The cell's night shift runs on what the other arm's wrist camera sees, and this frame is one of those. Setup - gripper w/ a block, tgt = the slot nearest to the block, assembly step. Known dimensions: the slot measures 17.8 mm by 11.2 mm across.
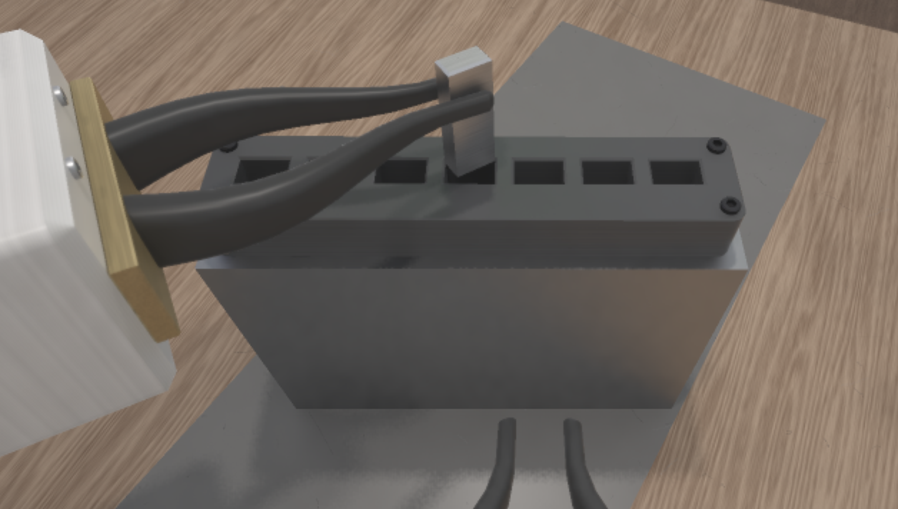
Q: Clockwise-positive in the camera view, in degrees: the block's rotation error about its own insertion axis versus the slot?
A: -33°
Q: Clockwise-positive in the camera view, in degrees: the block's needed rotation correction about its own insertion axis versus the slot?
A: 33°
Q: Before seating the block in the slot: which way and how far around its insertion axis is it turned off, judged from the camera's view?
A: counterclockwise 33°
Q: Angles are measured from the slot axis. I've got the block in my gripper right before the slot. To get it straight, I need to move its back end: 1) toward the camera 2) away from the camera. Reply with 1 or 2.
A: 1
